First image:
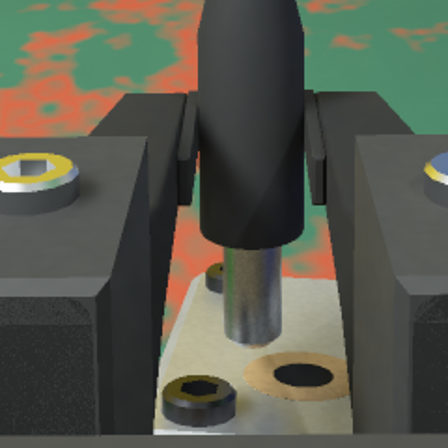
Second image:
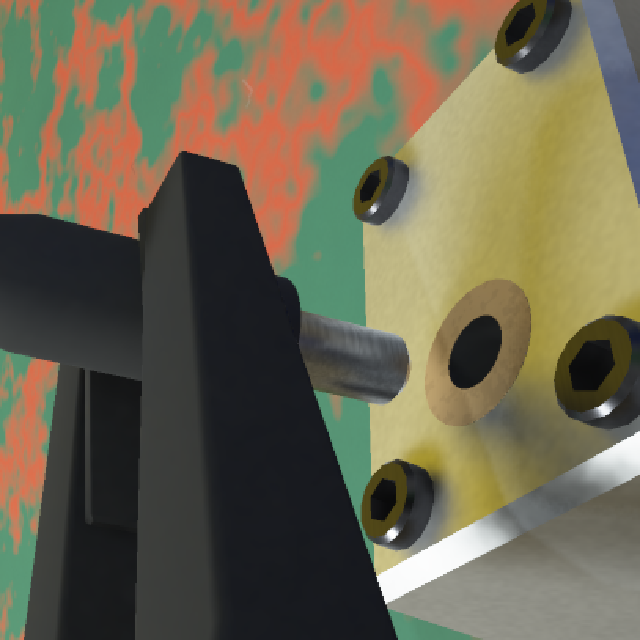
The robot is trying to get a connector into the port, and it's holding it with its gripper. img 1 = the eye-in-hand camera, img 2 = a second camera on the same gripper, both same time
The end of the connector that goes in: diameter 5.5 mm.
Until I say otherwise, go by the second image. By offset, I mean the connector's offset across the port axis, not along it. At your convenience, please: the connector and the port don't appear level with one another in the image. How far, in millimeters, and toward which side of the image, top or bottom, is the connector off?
Toward the bottom, 3.5 mm
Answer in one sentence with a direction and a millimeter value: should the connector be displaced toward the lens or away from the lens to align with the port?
It should be displaced 3.4 mm toward the lens.
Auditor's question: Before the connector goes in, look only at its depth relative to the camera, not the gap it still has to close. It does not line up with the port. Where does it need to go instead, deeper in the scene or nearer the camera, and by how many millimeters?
Nearer the camera, 3.4 mm
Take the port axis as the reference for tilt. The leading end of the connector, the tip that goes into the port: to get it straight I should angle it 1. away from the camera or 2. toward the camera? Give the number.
2
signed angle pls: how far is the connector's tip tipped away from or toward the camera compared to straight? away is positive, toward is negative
+4°
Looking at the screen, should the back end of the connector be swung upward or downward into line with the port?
upward
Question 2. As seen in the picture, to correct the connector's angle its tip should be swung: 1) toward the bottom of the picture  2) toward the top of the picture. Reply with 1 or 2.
1
